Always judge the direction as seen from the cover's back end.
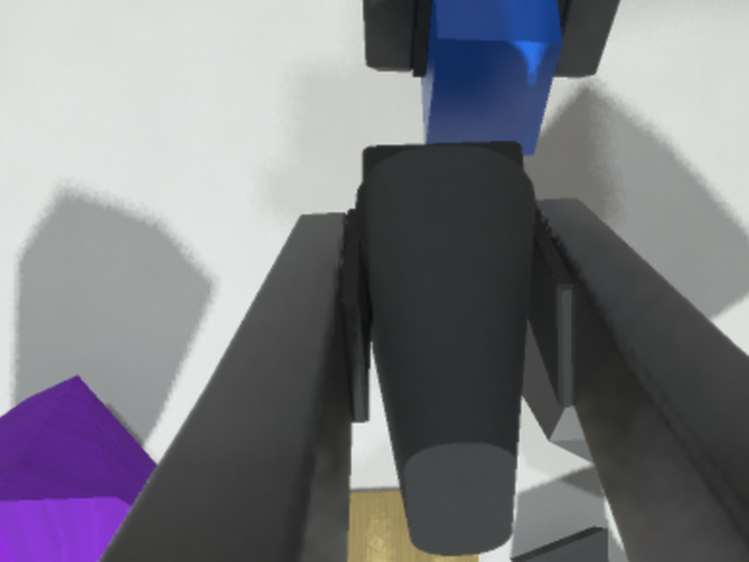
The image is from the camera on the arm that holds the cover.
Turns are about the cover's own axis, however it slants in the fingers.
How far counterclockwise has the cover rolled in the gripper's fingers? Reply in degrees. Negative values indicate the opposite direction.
0
